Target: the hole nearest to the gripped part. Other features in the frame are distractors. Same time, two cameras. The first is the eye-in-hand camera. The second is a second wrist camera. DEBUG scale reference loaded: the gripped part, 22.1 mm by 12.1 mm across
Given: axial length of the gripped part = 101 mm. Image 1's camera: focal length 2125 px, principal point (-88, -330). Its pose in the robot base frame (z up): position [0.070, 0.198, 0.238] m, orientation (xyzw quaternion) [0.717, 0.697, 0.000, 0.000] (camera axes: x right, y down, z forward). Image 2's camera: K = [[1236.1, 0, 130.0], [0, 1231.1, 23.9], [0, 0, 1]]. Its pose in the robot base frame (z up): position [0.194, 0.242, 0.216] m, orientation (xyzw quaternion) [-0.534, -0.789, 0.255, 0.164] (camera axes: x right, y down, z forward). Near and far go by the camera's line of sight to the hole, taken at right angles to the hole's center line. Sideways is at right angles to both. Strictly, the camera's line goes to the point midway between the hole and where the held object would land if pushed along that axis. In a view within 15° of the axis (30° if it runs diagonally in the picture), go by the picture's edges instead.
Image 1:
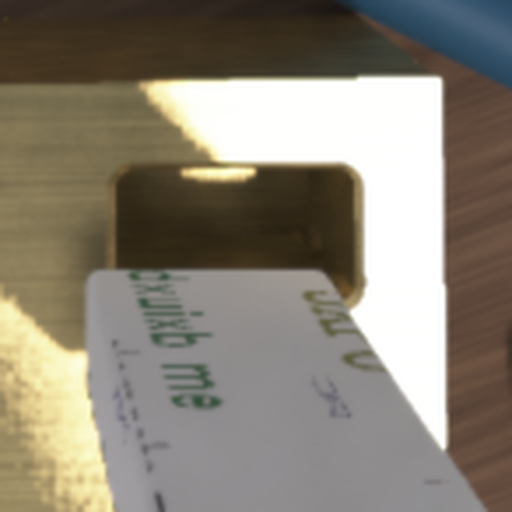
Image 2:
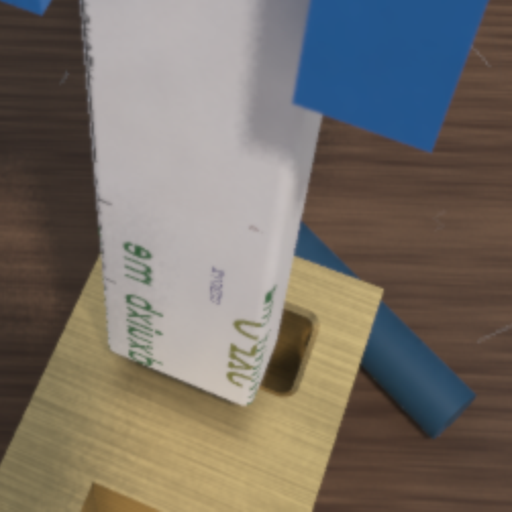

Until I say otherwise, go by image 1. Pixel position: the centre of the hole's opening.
(237, 238)
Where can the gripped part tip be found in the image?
(206, 333)
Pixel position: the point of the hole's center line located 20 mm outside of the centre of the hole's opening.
(272, 301)
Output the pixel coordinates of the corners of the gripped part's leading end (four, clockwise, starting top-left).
(98, 279), (314, 279), (314, 386), (98, 386)
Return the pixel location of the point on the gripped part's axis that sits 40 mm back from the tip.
(277, 497)
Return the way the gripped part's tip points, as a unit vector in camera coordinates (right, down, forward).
[0.01, 0.01, 1.00]
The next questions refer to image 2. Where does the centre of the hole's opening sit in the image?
(231, 328)
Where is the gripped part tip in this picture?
(192, 343)
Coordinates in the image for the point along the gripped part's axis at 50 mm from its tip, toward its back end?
(202, 173)
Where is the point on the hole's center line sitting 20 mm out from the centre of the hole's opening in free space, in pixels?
(239, 273)
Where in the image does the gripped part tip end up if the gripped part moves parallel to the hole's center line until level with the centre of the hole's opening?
(191, 359)
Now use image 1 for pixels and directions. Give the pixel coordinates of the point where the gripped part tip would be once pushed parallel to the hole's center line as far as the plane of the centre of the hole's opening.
(197, 311)
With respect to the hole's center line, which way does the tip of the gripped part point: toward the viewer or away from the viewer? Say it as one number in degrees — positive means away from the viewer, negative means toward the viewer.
1
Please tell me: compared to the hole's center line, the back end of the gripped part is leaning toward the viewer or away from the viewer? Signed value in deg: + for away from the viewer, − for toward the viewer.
-1
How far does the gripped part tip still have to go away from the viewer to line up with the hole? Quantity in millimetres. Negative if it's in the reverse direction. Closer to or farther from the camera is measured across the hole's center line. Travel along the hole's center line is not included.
-4.5
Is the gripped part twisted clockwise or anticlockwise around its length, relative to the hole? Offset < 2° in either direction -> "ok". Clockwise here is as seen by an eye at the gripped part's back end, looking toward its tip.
ok
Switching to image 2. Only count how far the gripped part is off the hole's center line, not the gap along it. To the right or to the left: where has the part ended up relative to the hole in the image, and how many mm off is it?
To the left, 5.5 mm
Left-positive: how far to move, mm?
-5.5 mm
